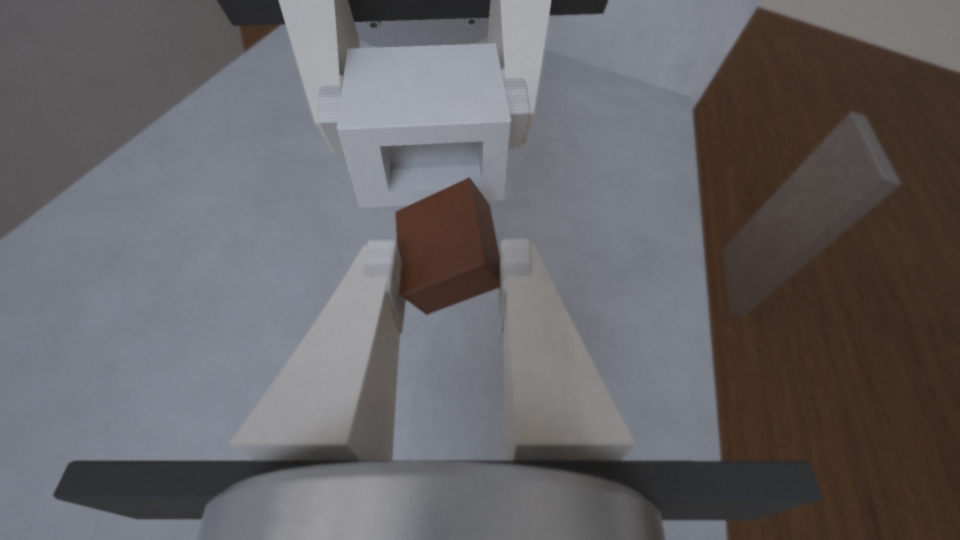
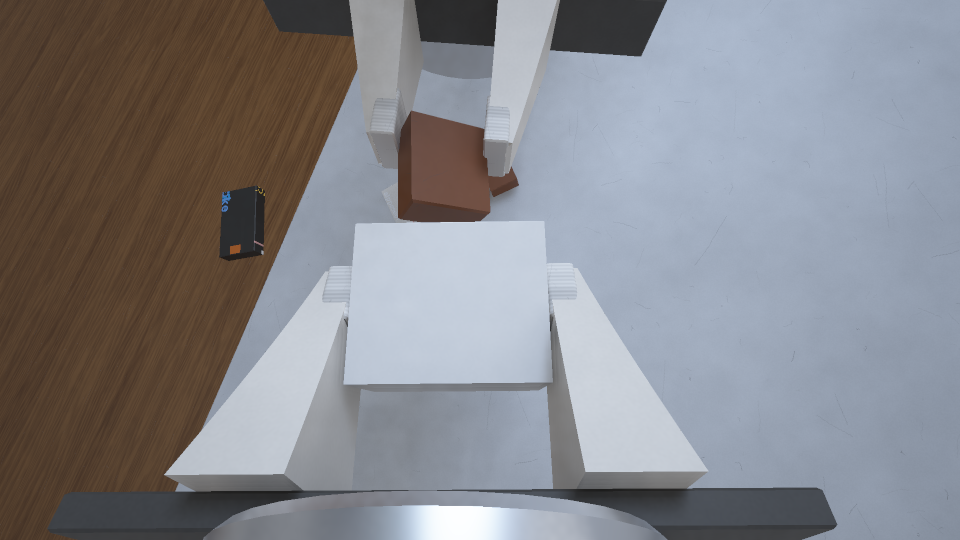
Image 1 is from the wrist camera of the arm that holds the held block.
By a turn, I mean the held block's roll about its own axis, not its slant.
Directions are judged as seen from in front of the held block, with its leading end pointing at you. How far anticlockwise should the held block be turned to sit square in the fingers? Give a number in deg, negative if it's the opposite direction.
26

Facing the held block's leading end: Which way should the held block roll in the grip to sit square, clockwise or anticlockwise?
Anticlockwise

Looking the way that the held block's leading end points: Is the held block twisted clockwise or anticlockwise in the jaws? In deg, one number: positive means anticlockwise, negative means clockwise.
26

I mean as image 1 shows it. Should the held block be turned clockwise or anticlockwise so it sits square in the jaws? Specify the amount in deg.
26° clockwise
